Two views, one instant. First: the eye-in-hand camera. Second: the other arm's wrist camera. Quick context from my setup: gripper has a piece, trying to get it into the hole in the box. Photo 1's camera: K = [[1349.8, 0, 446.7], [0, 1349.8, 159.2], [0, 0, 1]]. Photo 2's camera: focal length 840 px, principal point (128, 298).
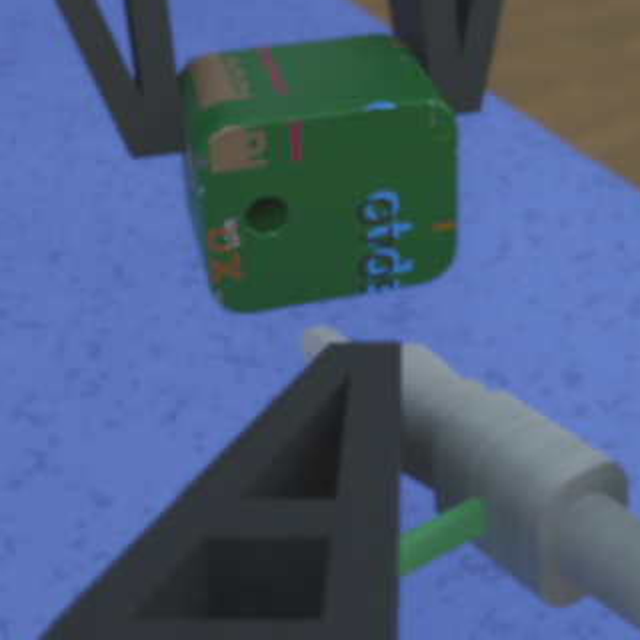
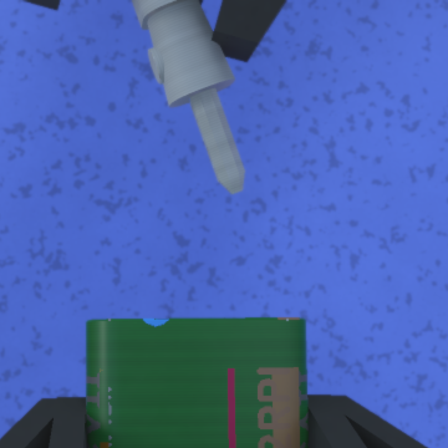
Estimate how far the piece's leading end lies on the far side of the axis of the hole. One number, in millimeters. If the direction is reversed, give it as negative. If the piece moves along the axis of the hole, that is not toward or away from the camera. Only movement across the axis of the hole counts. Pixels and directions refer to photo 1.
2
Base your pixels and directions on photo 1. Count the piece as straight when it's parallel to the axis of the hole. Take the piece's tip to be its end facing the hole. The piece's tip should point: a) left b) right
b
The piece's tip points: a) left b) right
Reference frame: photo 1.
a
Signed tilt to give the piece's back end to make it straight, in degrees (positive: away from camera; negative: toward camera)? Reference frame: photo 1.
+2°
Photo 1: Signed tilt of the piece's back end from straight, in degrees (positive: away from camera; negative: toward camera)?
-2°
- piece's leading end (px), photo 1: (306, 336)
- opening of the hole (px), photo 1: (267, 216)
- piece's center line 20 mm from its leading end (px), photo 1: (454, 442)
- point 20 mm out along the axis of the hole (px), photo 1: (314, 344)
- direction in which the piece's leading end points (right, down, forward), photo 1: [-0.60, -0.28, 0.75]
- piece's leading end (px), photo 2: (237, 192)
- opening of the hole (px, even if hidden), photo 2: (244, 320)
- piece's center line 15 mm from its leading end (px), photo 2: (194, 73)
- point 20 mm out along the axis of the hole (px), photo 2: (241, 150)
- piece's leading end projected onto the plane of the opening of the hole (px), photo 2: (239, 321)
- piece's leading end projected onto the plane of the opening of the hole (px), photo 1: (270, 239)
